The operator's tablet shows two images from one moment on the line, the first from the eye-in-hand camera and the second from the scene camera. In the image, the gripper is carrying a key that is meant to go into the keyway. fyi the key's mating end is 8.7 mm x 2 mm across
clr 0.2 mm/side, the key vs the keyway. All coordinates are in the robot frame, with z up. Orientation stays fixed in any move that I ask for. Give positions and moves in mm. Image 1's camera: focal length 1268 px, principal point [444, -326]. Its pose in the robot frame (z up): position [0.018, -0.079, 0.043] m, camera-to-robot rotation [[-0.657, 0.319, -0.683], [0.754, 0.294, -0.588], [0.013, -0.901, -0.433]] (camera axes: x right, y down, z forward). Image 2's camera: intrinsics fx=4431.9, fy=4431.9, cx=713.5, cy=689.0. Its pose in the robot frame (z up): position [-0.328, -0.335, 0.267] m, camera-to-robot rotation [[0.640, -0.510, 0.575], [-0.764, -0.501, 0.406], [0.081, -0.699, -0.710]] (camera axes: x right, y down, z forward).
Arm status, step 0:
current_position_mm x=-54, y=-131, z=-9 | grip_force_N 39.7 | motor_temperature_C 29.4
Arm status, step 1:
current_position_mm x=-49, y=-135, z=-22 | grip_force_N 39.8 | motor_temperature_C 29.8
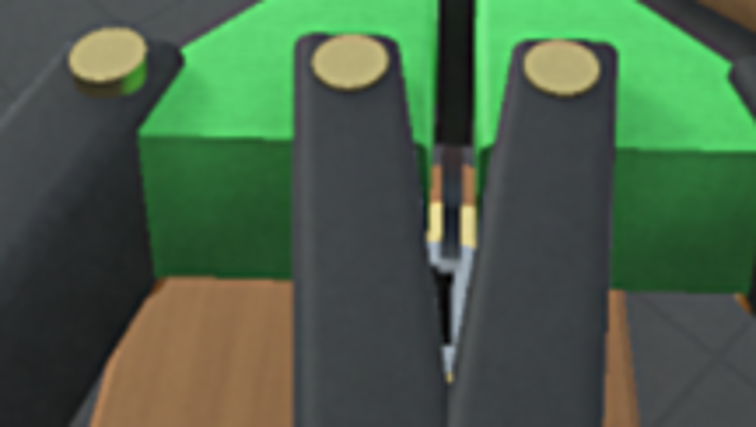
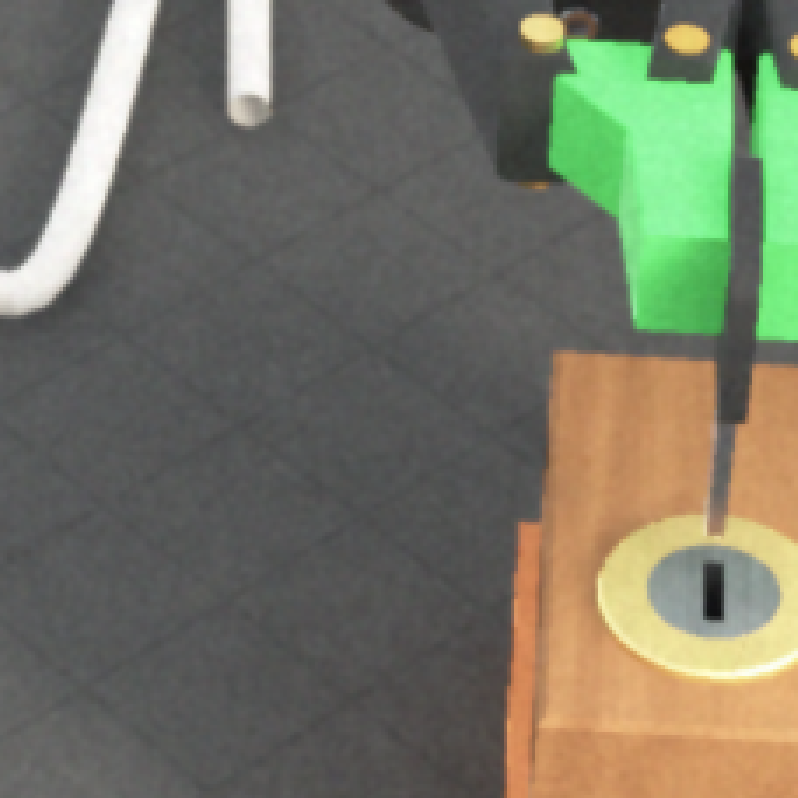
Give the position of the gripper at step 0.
x=-54, y=-131, z=-9
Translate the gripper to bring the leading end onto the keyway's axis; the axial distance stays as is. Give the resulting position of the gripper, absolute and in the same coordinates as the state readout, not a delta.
x=-50, y=-137, z=-22
